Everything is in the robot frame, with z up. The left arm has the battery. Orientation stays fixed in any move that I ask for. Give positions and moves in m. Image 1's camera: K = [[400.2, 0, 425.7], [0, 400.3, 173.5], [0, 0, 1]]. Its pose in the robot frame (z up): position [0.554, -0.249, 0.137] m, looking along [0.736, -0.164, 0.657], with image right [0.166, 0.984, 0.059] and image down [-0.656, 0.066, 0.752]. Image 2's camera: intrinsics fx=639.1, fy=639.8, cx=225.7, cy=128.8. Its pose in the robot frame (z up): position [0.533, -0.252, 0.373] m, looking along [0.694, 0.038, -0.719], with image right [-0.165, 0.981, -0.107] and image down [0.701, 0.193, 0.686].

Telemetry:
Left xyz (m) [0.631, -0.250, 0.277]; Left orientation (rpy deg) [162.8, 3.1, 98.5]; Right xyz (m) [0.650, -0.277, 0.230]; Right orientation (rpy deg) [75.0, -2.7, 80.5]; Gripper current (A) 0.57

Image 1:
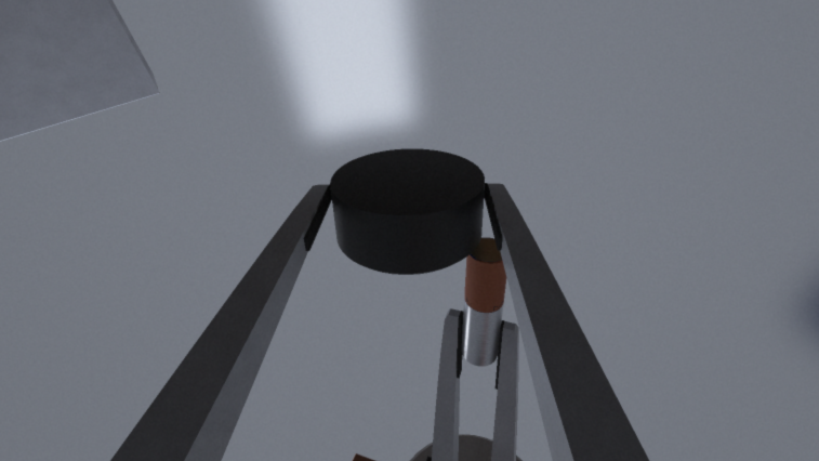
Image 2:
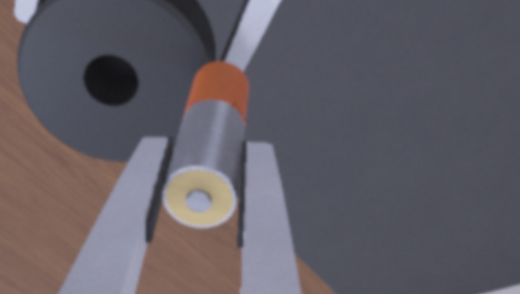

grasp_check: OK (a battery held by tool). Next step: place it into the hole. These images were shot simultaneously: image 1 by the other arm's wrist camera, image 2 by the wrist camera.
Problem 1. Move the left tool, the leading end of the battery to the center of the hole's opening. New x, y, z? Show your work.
Now at [0.631, -0.250, 0.277]
Move by [0.005, -0.029, 0.000]
x: 0.631 + 0.005 = 0.636
y: -0.250 - 0.029 = -0.279
z: 0.277 + 0.000 = 0.277
Answer: [0.636, -0.279, 0.277]
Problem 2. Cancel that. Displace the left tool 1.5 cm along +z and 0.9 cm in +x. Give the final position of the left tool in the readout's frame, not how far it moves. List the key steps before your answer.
Now at [0.631, -0.250, 0.277]
Move by [0.009, 0.000, 0.015]
x: 0.631 + 0.009 = 0.640
y: -0.250 + 0.000 = -0.250
z: 0.277 + 0.015 = 0.292
Answer: [0.640, -0.250, 0.292]
